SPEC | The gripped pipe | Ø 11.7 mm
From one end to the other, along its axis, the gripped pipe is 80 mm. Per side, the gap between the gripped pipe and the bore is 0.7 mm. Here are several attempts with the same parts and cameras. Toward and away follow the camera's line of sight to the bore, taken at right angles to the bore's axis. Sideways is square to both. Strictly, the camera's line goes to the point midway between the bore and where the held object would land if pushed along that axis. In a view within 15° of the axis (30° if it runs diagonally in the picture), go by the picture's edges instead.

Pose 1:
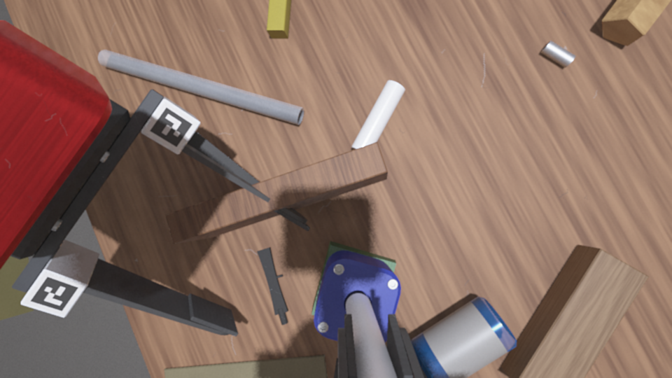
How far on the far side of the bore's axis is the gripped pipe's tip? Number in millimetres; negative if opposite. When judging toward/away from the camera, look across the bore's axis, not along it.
0.0

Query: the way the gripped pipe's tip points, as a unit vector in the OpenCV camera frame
[-0.01, 0.02, 1.00]

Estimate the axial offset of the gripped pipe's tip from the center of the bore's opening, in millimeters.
2.8

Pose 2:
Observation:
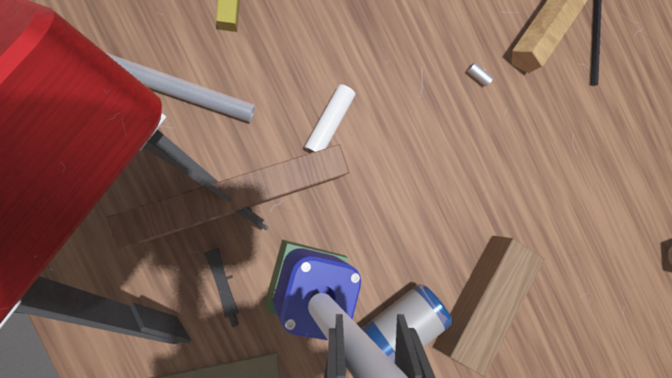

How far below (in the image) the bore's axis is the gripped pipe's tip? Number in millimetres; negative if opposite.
-0.6

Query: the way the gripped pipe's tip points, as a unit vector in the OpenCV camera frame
[-0.28, 0.01, 0.96]

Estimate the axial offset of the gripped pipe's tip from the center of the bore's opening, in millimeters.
11.8

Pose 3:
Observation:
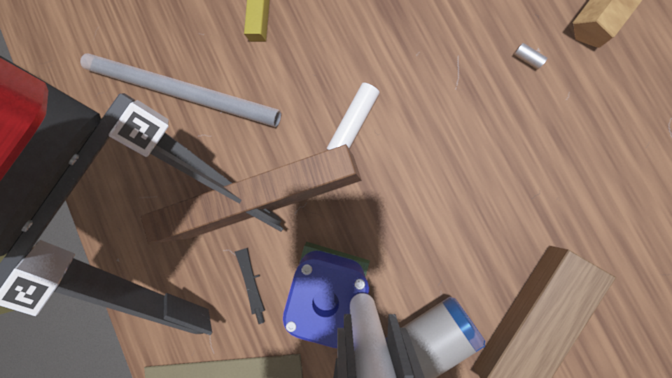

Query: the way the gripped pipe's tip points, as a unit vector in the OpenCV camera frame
[0.02, 0.02, 1.00]

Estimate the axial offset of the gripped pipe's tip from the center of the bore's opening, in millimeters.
5.4

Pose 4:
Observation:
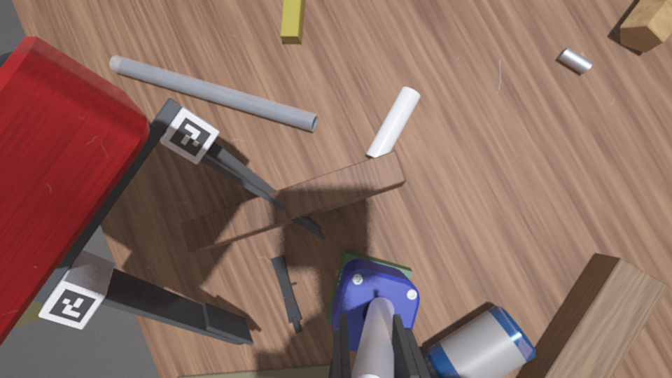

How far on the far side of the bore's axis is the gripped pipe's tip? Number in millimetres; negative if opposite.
-1.8

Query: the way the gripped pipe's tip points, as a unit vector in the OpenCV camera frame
[0.16, 0.05, 0.99]

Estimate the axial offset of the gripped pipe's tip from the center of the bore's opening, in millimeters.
1.9

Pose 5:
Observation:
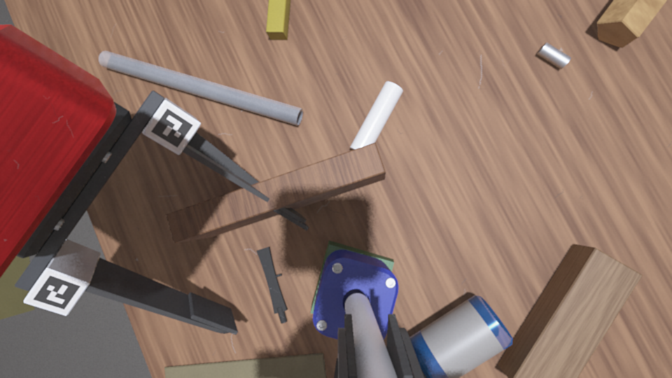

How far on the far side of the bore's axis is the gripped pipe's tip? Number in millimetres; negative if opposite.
0.1

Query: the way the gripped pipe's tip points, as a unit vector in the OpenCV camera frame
[-0.02, 0.02, 1.00]

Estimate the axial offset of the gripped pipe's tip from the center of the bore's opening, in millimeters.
5.2
